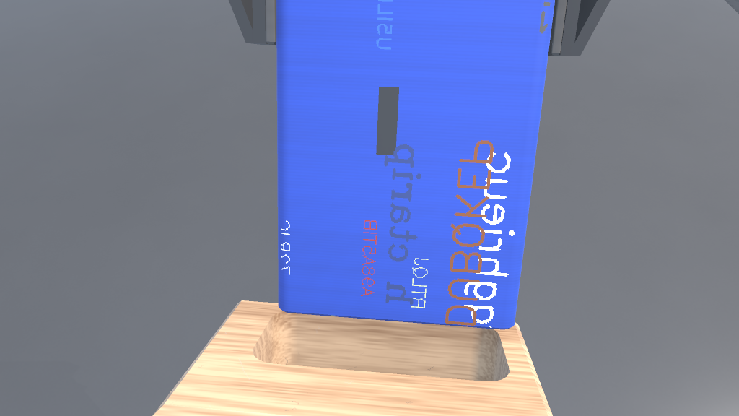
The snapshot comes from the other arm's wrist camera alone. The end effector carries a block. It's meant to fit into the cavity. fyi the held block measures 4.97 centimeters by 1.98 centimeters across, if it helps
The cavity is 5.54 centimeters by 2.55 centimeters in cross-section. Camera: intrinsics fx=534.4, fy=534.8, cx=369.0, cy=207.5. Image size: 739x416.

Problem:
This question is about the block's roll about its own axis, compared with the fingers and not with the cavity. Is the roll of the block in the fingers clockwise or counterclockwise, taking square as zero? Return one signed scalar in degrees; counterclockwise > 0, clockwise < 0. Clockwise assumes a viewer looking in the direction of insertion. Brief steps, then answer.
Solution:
Across its leading end, its midline runs from (289, 293) to (505, 310)
Square in the fingers, that would run from (287, 297) to (504, 306)
So it's rolled about 4° clockwise
Answer: -4
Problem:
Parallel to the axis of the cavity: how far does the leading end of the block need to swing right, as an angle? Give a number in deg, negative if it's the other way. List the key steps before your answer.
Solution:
Leading end at (395, 301)
50 mm back along its center line: (409, 70)
If it were straight, that would be at (408, 70)
The difference has a component of 0.4 px right
At about 5.04 px/mm, that's 0.4 / 5.04 = 0.1 mm
Its rear end leans asin(0.1 / 50) = 0° that way
Answer: 0
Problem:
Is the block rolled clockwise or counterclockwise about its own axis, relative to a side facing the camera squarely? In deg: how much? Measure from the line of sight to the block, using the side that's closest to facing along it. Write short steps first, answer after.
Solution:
Across its leading end, its midline runs from (289, 293) to (505, 310)
Square to the camera, that would run from (288, 294) to (505, 309)
So it's rolled about 1° clockwise
Answer: clockwise, 1 degree
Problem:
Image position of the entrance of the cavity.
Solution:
(381, 341)
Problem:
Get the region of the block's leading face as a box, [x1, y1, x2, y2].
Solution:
[278, 277, 512, 330]
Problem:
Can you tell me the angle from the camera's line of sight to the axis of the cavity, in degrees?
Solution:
61 degrees
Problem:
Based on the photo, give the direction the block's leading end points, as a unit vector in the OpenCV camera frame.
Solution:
[-0.04, 0.96, 0.27]
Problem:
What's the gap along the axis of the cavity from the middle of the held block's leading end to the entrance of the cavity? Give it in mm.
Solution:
10.1 mm
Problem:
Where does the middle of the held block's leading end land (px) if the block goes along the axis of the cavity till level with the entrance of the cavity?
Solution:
(393, 342)
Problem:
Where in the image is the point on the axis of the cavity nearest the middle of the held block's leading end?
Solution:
(383, 300)
